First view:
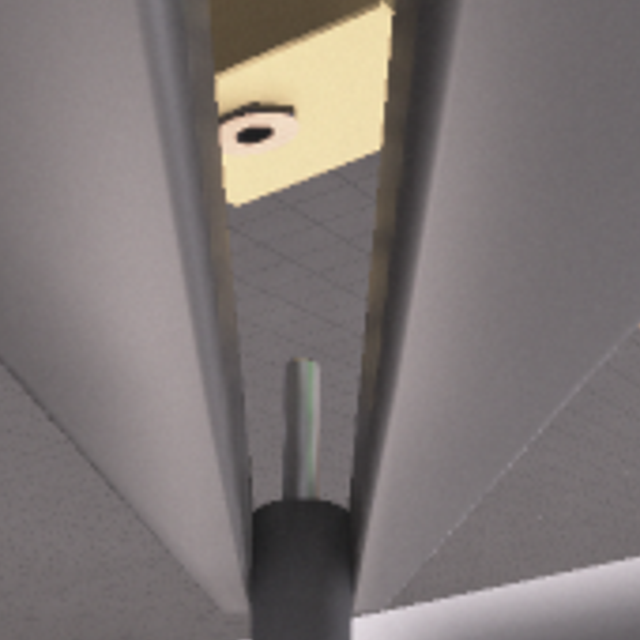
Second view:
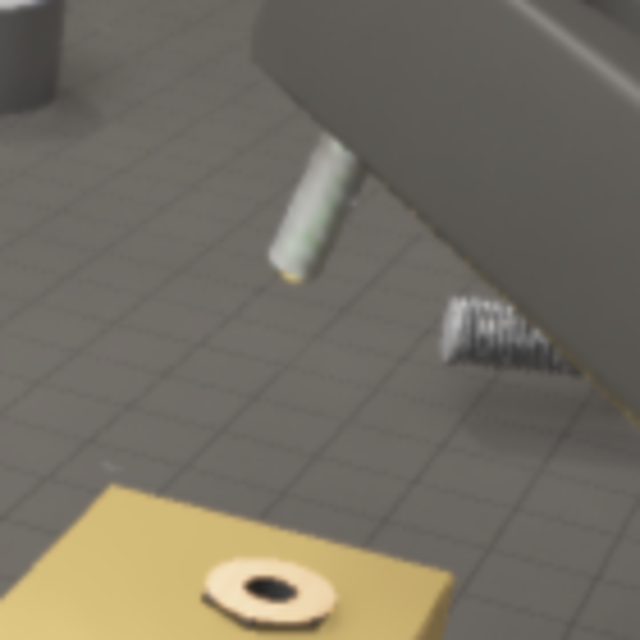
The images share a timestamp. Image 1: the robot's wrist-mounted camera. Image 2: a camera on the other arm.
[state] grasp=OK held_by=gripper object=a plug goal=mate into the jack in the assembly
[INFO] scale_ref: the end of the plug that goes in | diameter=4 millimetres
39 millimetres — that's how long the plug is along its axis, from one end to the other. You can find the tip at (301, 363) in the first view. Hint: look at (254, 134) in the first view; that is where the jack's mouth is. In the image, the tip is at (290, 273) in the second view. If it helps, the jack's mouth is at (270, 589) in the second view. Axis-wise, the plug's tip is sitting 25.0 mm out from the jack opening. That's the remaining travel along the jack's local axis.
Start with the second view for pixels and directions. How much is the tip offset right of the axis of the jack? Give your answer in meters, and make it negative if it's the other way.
-0.0022
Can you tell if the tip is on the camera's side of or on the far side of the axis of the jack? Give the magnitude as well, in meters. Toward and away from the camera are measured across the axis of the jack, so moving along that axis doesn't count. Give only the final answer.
0.0008 m to the far side
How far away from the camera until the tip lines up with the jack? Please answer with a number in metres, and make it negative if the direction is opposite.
-0.0008
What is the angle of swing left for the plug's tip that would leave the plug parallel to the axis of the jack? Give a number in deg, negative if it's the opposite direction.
-15.2
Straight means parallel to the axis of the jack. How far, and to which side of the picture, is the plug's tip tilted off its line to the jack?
15.2° to the left
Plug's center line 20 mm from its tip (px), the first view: (301, 534)
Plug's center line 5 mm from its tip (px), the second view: (319, 210)
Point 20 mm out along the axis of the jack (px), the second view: (310, 347)
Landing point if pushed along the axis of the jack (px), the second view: (243, 580)
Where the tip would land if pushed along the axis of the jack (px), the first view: (262, 141)
